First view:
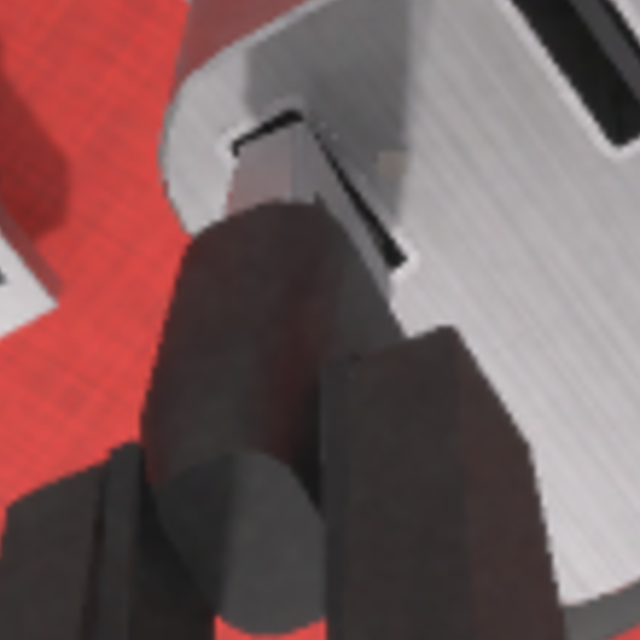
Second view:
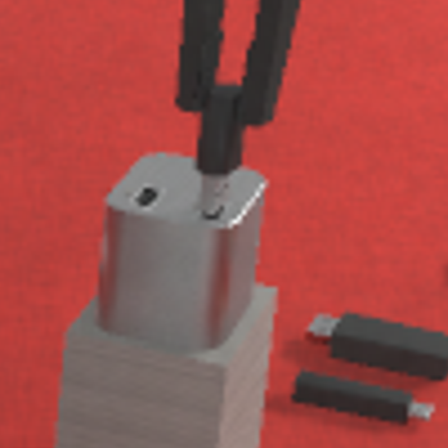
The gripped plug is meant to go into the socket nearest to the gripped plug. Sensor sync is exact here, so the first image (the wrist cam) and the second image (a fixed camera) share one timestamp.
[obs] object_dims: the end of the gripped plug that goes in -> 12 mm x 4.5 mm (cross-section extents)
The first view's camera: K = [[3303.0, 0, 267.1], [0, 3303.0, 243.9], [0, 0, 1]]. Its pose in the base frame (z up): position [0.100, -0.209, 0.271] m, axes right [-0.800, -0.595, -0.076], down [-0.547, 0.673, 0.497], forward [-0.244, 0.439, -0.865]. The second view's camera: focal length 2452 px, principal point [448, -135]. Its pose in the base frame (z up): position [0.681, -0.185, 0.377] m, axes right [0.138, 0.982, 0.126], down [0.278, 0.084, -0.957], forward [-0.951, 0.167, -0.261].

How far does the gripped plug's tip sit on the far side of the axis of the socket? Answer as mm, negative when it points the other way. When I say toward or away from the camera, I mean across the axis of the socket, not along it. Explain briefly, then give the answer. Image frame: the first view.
The first view: leading end at [317, 213], socket at [318, 203]
The second view: leading end at [213, 206], socket at [213, 210]
Let g be the gap along the axis, d the offset away from the first view's camera, and s the offset to the right in the first view
s ≈ 0.0 mm
In the first view it looks 0.6 mm out along the axis: 0.49 g + 0.87 d = 0.6
In the second view it looks 1.1 mm out along the axis: 0.92 g + 0.24 d + 0.33 s = 1.1
Solving: g = 1.2 mm, d = 0.0 mm
Answer: 0.0
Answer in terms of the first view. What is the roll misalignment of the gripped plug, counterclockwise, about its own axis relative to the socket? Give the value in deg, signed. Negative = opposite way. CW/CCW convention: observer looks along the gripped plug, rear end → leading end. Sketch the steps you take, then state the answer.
Across its leading end, its midline runs from [283, 227] to [351, 200]
Matched to the socket, that would run from [285, 231] to [348, 196]
So it's rolled about 7° clockwise
Answer: -7
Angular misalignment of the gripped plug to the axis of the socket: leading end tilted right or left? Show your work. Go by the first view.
Leading end at [317, 213]
30 mm back along its center line: [265, 490]
If it were straight, that would be at [280, 499]
The difference has a component of 16.0 px left
At about 19.5 px/mm, that's 16.0 / 19.5 = 0.8 mm
Its rear end leans asin(0.8 / 30) = 2° that way, so its leading end points right
Answer: Right
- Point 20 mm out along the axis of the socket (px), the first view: [295, 382]
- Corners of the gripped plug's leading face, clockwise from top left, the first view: [237, 145], [305, 117], [396, 281], [329, 307]
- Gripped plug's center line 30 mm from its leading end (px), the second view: [225, 106]
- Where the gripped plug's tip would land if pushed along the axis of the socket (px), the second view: [213, 210]
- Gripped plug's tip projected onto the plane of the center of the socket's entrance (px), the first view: [318, 203]
